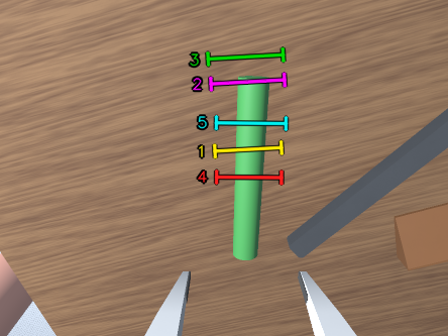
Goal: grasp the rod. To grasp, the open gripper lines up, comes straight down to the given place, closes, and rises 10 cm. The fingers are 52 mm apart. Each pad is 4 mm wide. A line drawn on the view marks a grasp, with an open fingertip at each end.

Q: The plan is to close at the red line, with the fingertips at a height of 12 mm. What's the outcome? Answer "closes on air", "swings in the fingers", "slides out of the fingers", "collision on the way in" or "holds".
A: holds
